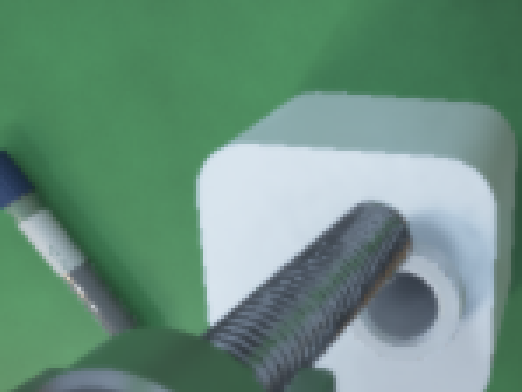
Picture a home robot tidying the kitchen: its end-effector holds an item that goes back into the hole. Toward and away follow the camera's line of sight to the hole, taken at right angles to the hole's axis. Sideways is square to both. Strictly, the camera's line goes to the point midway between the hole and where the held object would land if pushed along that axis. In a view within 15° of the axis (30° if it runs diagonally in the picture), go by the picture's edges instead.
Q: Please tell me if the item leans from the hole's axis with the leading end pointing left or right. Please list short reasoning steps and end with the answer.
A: Leading end at (378, 235)
50 mm back along its center line: (278, 333)
If it were straight, that would be at (319, 330)
The difference has a component of 35.7 px left
At about 6.26 px/mm, that's 35.7 / 6.26 = 5.7 mm
Its tail end leans asin(5.7 / 50) = 7° that way, so its leading end points right
Answer: right
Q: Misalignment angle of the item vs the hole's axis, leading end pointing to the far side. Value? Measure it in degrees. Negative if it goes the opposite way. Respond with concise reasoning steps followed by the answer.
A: If it were straight, the item would be seen about 21° from end-on
It's seen about 27° from end-on
Its tail end leans 27 - 21 = 6° to the far side, so its leading end points to the near side
Answer: -6
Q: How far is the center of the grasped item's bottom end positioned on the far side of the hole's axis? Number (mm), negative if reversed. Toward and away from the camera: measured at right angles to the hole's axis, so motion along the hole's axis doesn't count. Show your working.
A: Leading end at (378, 235), hole at (401, 307)
Gap along the axis ≈ 13.0 mm
Pushed straight in, it lands at (390, 217)
Its miss has a component of 73.9 px to the near side
Scale that way ≈ 4.14 px/mm
Offset = 73.9 / 4.14 = 17.9 mm
Answer: -17.9
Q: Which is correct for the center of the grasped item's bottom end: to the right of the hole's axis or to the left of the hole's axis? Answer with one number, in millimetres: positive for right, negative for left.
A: -11.5
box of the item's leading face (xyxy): [345, 202, 412, 268]
